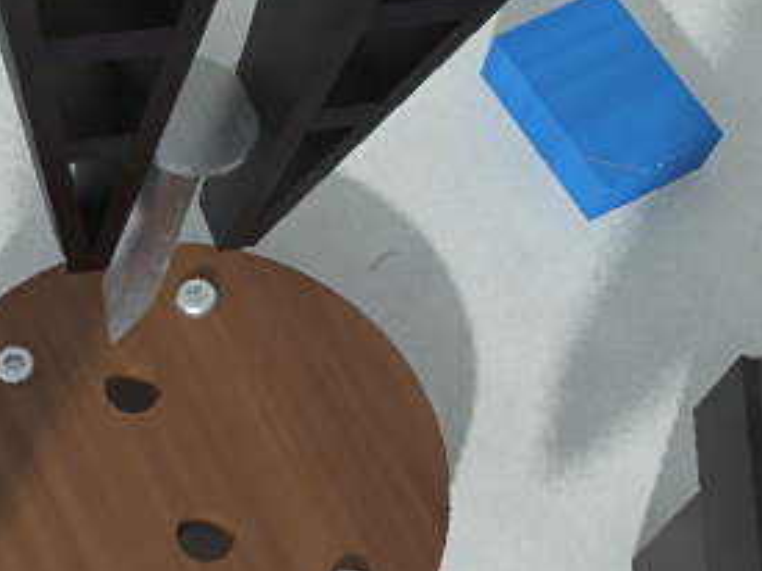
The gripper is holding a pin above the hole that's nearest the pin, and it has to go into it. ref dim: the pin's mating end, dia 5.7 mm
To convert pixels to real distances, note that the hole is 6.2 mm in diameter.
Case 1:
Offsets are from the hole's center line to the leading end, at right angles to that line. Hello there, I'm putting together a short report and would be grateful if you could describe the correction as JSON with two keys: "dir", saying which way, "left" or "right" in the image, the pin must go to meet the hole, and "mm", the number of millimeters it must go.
{"dir": "right", "mm": 2.6}

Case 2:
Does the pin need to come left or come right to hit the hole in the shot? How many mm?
Right, 2.6 mm

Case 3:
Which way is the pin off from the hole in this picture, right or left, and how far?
Left, 2.6 mm

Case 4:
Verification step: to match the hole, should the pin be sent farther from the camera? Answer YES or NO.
NO

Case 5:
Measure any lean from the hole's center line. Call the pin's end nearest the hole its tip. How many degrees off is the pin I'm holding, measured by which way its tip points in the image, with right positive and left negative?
-10°

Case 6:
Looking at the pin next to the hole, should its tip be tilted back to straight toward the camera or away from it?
Its tip should be tilted back away from the camera.

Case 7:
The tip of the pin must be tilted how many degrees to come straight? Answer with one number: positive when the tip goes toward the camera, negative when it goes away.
-4°

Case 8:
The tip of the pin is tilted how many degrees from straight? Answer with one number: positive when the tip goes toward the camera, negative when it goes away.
+4°
